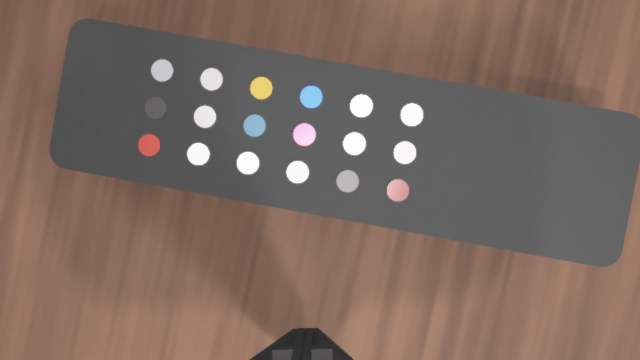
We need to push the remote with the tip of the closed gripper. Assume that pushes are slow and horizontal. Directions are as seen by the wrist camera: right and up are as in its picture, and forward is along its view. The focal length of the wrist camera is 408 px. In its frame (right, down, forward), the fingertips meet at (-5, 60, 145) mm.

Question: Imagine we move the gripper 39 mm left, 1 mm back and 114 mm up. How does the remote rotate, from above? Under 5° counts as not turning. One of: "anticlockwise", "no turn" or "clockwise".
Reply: clockwise
